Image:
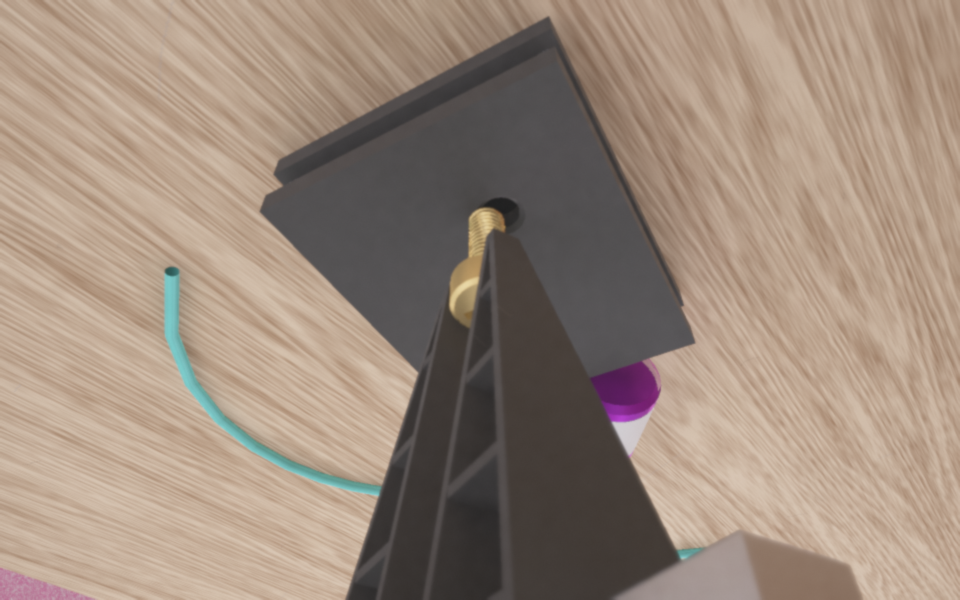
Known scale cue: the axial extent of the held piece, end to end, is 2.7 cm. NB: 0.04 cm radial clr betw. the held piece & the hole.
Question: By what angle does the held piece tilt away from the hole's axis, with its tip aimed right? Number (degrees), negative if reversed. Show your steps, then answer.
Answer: Tip at [486, 221]
10 mm back along its center line: [487, 250]
If it were straight, that would be at [486, 250]
The difference has a component of 0.5 px right
At about 4.71 px/mm, that's 0.5 / 4.71 = 0.1 mm
Its tail end leans asin(0.1 / 10) = 1° that way, so its tip points left
So: -1
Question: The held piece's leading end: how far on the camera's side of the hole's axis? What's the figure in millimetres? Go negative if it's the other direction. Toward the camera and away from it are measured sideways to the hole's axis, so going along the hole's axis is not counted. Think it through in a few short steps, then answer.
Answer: Tip at [486, 221], hole at [500, 216]
Gap along the axis ≈ 0.4 mm
Pushed straight in, it lands at [486, 220]
Its miss has a component of 3.6 px away from the camera
Scale that way ≈ 3.54 px/mm
Offset = 3.6 / 3.54 = 1.0 mm
So: -1.0
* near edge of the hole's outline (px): [500, 200]
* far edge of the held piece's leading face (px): [486, 234]
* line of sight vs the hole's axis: 38°
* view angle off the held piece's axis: 37°
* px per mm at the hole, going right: 4.5
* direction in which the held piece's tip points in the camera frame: [-0.01, -0.69, 0.72]
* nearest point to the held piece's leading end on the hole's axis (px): [500, 217]
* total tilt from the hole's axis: 1°
